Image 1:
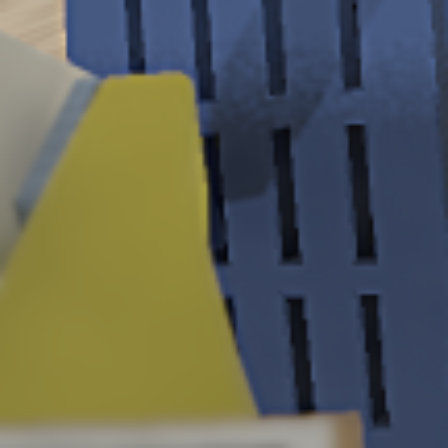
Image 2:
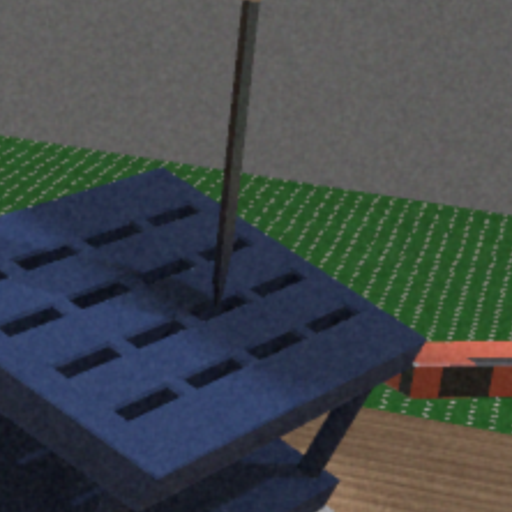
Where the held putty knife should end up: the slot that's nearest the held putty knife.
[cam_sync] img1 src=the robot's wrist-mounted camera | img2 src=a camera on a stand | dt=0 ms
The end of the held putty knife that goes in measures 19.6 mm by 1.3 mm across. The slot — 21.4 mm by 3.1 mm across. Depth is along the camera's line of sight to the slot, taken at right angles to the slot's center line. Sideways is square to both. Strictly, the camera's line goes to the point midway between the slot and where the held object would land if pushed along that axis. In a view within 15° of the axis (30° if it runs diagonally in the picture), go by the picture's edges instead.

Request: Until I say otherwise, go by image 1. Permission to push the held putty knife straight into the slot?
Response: No. Tilt the held putty knife's rear end 3° toward the bottom of the picture and 21° to the far side, pivoting on its tip. Turn it 19° clockwise, as seen from its rear end. Move the held putty knife 1.9 mm toward the bottom of the picture. Then guide it straight in.

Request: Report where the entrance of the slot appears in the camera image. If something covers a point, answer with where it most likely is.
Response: (213, 199)

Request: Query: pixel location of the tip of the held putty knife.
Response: (208, 188)

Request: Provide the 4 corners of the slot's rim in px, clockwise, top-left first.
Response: (199, 135), (215, 134), (227, 263), (211, 263)

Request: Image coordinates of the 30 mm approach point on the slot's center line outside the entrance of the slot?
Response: (115, 223)

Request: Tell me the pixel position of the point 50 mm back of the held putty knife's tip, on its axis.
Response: (147, 179)

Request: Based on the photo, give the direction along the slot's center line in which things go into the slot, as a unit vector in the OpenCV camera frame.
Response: [0.30, -0.04, 0.95]

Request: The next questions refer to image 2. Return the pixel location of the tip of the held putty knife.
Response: (218, 301)

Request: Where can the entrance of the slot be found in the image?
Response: (219, 305)

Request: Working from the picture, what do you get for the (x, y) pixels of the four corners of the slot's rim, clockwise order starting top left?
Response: (189, 311), (236, 291), (249, 300), (202, 320)

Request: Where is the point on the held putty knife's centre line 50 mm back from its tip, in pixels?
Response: (245, 51)

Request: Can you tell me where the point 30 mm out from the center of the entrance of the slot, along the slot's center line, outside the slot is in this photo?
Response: (292, 176)

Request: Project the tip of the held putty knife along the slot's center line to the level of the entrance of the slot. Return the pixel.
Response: (215, 307)

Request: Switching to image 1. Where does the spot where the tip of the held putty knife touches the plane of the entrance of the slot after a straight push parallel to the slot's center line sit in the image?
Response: (212, 187)

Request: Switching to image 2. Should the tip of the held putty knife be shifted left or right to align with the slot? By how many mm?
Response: Right, 0.6 mm
